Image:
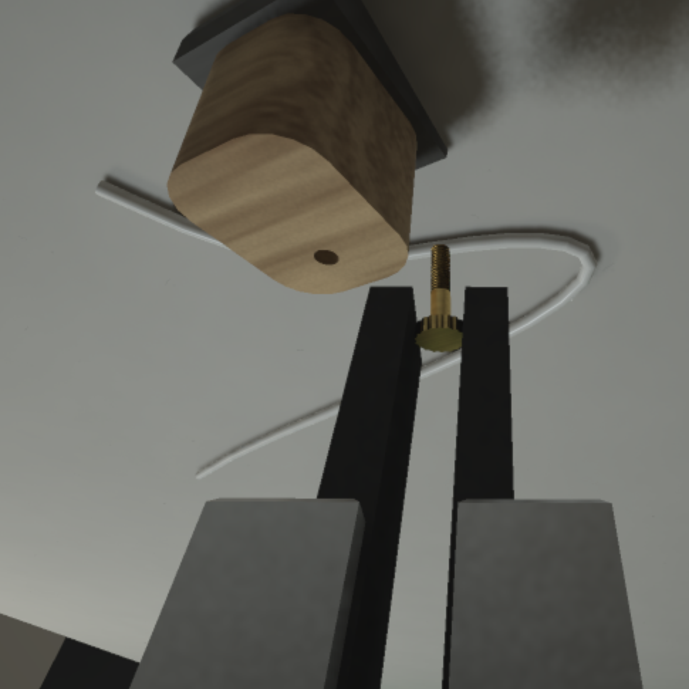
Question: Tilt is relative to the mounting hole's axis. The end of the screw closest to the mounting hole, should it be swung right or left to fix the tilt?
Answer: It should be swung right.
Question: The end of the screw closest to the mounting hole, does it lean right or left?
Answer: It leans left.
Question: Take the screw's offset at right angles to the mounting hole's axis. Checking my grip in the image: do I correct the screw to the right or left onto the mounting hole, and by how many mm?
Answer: Left, 23.5 mm
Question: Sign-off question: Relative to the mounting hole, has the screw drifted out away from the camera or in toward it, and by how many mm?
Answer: In toward the camera, 14.9 mm
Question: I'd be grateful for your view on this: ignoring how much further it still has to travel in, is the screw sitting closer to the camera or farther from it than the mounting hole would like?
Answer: closer
